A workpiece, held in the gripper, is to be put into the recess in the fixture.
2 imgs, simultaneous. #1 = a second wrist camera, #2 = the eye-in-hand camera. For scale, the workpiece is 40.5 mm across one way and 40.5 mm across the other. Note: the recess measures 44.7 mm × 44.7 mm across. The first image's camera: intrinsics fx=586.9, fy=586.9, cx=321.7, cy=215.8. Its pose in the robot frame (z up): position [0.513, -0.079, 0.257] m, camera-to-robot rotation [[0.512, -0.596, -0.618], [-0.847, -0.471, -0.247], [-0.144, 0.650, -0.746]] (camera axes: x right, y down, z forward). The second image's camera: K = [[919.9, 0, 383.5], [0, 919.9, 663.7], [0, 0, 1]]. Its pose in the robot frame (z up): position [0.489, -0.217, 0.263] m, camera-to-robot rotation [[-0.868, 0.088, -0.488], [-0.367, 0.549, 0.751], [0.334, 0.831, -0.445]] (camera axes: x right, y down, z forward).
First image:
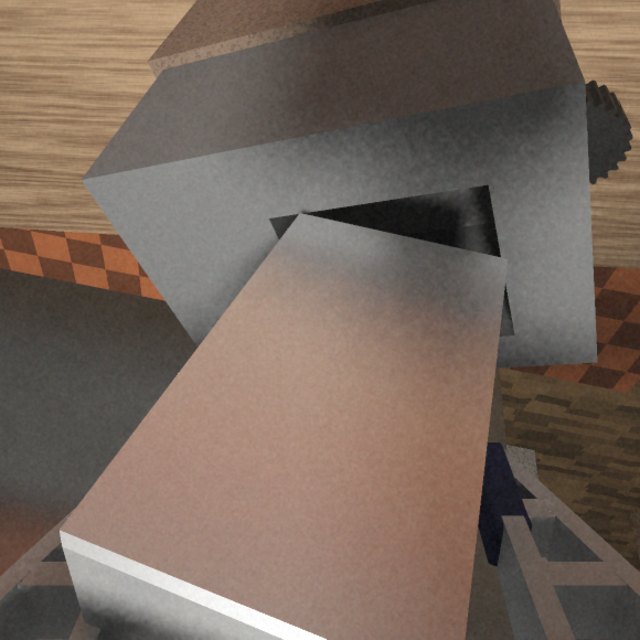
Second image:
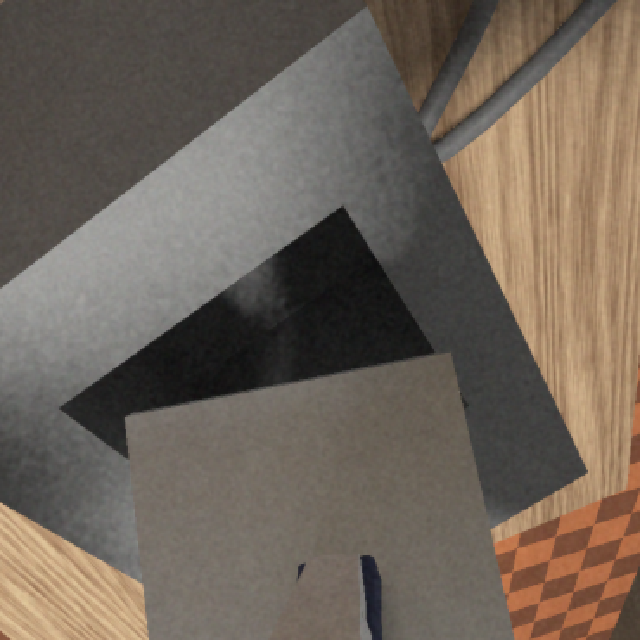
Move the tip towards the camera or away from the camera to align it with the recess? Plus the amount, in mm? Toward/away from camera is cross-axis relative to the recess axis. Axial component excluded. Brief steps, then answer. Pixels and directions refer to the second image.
The second image: tip at [311, 457], recess at [284, 407]
The first image: tip at [388, 314], recess at [397, 279]
Let g be the gap along the axis, d the offset away from the second image's camera, and s the offset to the right in the second image
s ≈ 0.8 mm
In the second image it looks 7.8 mm out along the axis: 0.73 g + 0.68 d = 7.8
In the first image it looks -1.5 mm across the axis (right is positive): -1.0 d = -1.5
Solving: g = 9.3 mm, d = 1.5 mm
Answer: 1.5 mm towards
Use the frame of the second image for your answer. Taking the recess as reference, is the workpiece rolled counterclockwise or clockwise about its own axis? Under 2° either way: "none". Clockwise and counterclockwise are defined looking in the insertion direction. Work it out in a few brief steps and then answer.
Across its tip, its midline runs from [179, 483] to [444, 431]
Matched to the recess, that would run from [197, 500] to [436, 410]
So it's rolled about 19° clockwise
Answer: clockwise
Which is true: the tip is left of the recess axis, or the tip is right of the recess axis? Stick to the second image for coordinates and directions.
right
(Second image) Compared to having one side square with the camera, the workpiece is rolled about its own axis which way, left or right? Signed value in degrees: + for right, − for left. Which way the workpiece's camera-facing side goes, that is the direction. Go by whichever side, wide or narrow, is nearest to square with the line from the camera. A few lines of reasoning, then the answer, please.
Across its tip, its midline runs from [179, 483] to [444, 431]
Square to the camera, that would run from [176, 478] to [444, 436]
So it's rolled about 4° left
Answer: -4
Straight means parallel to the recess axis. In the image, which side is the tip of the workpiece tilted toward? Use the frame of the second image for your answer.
Right
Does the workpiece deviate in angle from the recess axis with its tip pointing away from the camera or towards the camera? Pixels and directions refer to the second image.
towards
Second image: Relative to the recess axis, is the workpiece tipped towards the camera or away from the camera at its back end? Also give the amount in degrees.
10° away
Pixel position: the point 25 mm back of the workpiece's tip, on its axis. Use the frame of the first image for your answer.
[355, 400]
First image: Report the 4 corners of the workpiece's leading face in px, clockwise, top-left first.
[305, 215], [502, 259], [464, 405], [298, 357]
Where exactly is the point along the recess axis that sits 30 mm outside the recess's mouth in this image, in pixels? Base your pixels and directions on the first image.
[390, 400]
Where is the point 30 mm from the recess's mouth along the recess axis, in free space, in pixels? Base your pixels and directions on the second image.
[349, 568]
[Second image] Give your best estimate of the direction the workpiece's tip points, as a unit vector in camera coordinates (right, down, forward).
[-0.17, -0.95, 0.27]
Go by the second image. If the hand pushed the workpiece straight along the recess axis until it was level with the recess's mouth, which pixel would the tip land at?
[292, 411]
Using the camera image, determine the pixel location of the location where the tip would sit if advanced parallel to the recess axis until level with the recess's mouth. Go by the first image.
[391, 281]
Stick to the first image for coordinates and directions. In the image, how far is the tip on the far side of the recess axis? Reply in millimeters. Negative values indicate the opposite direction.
0.8
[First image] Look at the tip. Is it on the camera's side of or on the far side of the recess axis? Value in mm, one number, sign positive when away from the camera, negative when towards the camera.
0.8
